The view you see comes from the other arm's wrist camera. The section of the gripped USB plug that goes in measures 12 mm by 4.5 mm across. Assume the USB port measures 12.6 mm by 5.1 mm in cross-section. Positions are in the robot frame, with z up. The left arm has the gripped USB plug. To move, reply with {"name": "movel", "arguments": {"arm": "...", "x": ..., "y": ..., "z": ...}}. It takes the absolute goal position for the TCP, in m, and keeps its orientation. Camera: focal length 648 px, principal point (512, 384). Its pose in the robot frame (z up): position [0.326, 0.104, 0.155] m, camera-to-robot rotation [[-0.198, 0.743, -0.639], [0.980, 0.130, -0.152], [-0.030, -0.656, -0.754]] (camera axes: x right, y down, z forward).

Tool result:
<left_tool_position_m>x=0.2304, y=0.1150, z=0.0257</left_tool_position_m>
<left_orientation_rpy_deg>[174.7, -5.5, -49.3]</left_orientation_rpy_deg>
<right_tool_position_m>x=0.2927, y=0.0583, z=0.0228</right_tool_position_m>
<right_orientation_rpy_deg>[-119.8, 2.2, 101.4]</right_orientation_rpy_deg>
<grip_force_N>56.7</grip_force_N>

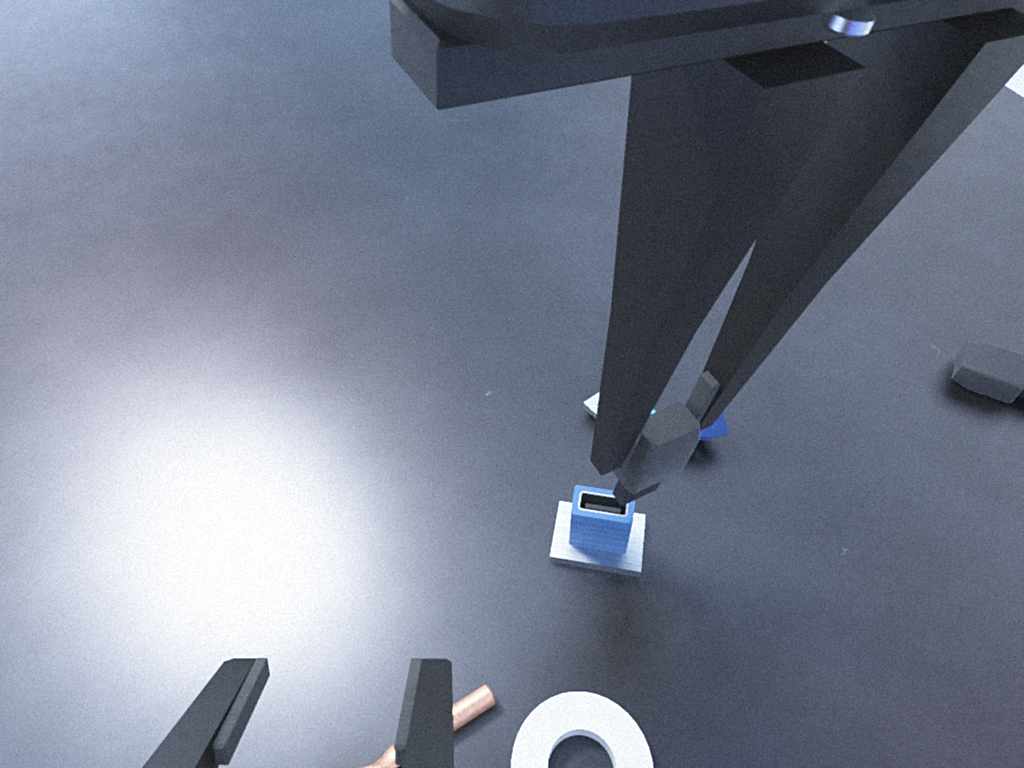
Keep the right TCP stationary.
{"name": "movel", "arguments": {"arm": "right", "x": 0.2927, "y": 0.0583, "z": 0.0228}}

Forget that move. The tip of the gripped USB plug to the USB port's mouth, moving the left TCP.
{"name": "movel", "arguments": {"arm": "left", "x": 0.2313, "y": 0.1073, "z": 0.0184}}
